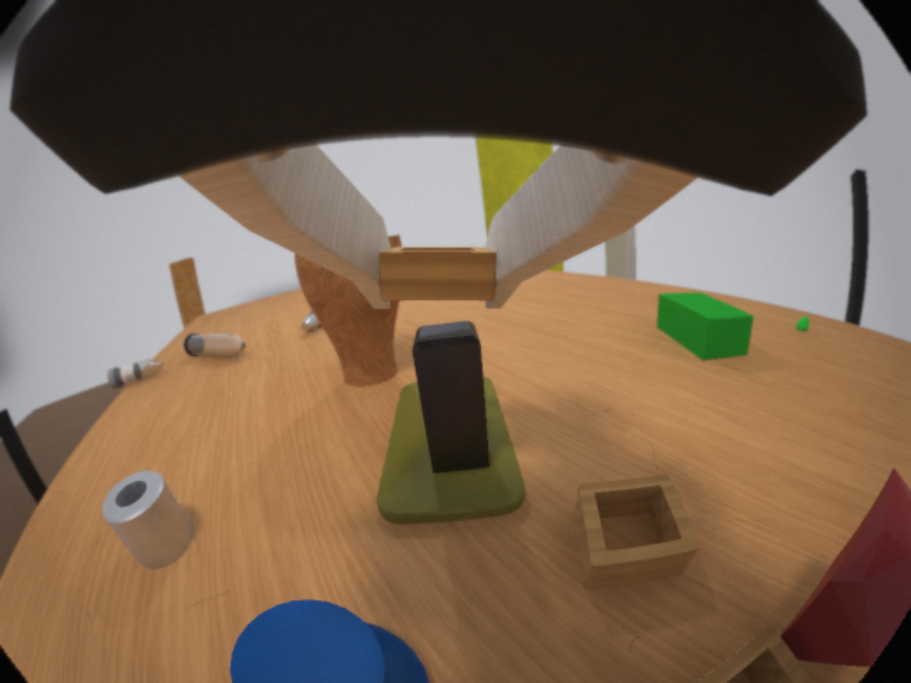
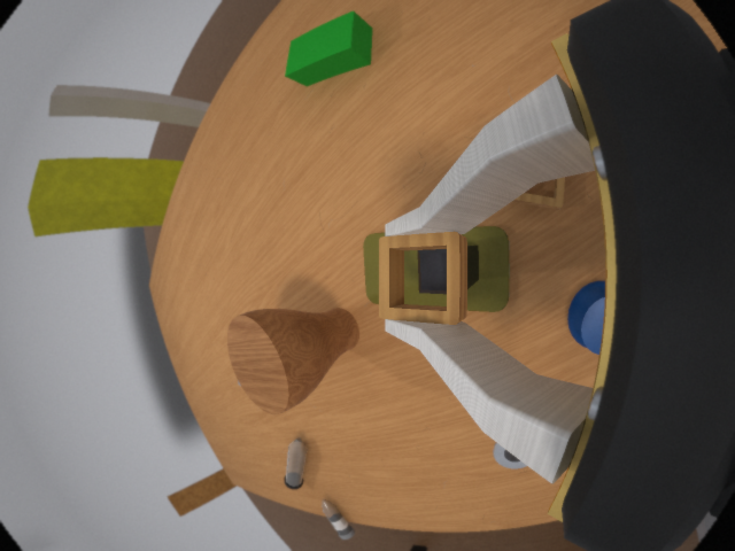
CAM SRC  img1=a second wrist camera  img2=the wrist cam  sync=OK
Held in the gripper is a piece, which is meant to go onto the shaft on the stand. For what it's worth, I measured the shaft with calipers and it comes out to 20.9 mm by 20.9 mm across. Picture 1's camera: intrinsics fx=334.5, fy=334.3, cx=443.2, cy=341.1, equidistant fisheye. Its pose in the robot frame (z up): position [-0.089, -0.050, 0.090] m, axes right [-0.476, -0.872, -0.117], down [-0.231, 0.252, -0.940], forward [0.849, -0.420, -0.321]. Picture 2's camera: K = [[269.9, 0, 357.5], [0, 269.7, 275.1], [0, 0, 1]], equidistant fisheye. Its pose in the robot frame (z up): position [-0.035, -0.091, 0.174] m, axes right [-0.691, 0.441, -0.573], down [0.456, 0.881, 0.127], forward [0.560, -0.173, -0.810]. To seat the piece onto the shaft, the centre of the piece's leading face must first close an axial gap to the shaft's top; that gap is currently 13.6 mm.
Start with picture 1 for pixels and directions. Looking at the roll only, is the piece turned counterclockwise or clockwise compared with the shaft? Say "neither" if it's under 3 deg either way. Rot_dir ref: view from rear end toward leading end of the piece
neither
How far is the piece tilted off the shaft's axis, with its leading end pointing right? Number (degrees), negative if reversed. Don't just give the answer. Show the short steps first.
Leading end at (437, 290)
10 mm back along its center line: (437, 259)
If it were straight, that would be at (433, 259)
The difference has a component of 3.9 px right
At about 3.21 px/mm, that's 3.9 / 3.21 = 1.2 mm
Its rear end leans asin(1.2 / 10) = 7° that way, so its leading end points left
So: -7
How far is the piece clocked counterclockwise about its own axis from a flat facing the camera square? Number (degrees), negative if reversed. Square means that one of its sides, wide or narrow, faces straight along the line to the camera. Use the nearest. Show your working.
Across its leading end, its midline runs from (387, 290) to (487, 290)
Square to the camera, that would run from (387, 290) to (487, 290)
So it's rolled about 0°
So: 0
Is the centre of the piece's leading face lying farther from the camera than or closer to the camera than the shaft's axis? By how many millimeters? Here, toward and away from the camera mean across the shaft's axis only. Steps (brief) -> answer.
Picture 1: leading end at (437, 290), shaft at (444, 330)
Picture 2: leading end at (429, 277), shaft at (437, 271)
Let g be the gap along the axis, d the offset away from picture 1's camera, and s the offset to the right in picture 1
s ≈ -0.8 mm
In picture 1 it looks 12.8 mm out along the axis: 0.96 g + 0.29 d = 12.8
In picture 2 it looks 4.0 mm out along the axis: 0.33 g + 0.9 d - 0.29 s = 4.0
Solving: g = 13.6 mm, d = -0.8 mm
So: 0.8 mm closer
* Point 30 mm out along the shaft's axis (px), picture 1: (433, 238)
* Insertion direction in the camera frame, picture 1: [0.12, 0.94, 0.32]
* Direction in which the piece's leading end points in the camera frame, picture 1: [0.00, 0.95, 0.32]
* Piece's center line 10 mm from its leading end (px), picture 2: (420, 278)
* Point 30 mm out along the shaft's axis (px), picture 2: (411, 281)
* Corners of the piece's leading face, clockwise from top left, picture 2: (394, 240), (467, 236), (466, 319), (394, 314)
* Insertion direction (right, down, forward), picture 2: [0.57, -0.13, 0.81]
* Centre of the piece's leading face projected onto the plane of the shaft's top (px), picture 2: (439, 273)
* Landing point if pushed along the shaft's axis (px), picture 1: (442, 331)
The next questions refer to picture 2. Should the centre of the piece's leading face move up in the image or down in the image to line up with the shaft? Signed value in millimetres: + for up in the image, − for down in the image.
1.0
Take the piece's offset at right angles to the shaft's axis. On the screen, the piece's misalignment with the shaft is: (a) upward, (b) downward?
(b) downward
